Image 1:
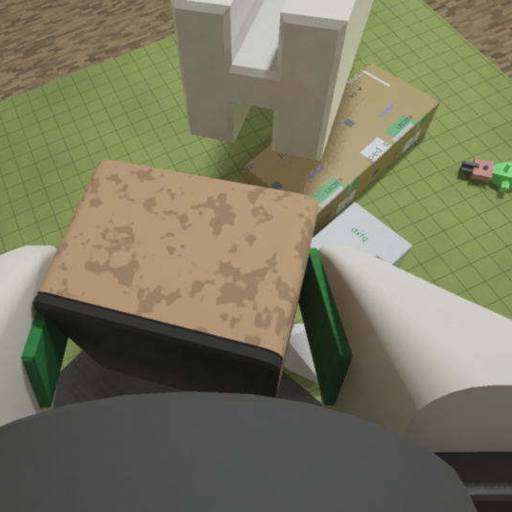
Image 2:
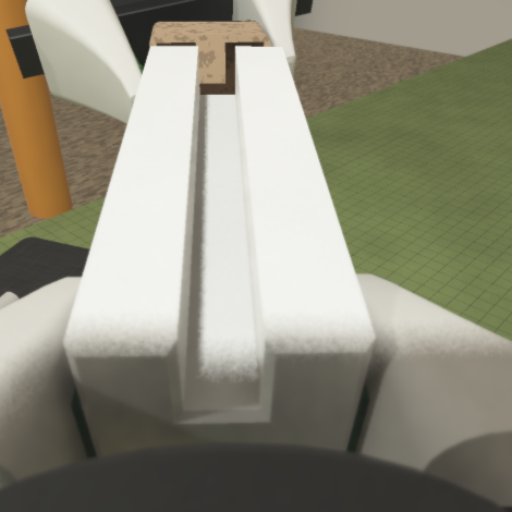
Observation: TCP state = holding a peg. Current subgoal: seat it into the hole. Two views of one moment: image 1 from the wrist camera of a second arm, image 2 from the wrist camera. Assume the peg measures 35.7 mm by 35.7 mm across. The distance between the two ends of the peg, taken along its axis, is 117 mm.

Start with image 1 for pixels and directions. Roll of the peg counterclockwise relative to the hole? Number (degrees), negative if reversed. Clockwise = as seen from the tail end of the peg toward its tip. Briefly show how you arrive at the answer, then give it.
Across its tip, its midline runs from (183, 79) to (325, 104)
Matched to the hole, that would run from (183, 79) to (325, 104)
So it's rolled about 0°
Final answer: 0

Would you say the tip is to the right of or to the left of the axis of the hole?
left

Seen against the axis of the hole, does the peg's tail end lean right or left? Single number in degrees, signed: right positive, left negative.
4

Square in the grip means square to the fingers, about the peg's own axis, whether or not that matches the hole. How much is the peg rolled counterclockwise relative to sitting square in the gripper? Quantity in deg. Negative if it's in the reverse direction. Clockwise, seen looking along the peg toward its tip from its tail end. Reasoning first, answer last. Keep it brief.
Across its tip, its midline runs from (183, 79) to (325, 104)
Square in the fingers, that would run from (183, 79) to (325, 104)
So it's rolled about 0°
Final answer: 0

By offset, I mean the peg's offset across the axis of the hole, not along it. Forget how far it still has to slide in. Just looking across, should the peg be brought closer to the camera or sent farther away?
farther away

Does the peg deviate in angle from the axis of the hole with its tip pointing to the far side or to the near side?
near side

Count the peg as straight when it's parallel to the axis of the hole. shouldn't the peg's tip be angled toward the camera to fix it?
no

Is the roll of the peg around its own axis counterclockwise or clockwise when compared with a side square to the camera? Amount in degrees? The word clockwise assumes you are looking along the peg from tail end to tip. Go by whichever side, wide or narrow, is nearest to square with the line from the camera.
clockwise, 20°

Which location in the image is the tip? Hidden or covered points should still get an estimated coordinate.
(251, 91)

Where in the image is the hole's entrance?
(211, 236)

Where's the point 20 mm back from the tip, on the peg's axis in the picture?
(276, 38)

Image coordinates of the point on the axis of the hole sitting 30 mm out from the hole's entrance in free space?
(247, 128)

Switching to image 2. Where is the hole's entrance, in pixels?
(211, 99)

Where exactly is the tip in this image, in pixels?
(217, 111)

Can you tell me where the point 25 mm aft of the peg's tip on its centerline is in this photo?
(218, 147)

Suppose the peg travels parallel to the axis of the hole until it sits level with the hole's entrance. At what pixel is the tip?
(211, 81)

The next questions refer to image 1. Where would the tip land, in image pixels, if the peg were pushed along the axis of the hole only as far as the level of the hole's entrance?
(207, 221)

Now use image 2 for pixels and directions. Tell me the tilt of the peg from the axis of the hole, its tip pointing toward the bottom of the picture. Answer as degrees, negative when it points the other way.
-5

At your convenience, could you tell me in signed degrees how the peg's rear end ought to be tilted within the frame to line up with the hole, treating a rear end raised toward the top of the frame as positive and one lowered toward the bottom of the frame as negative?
+5°
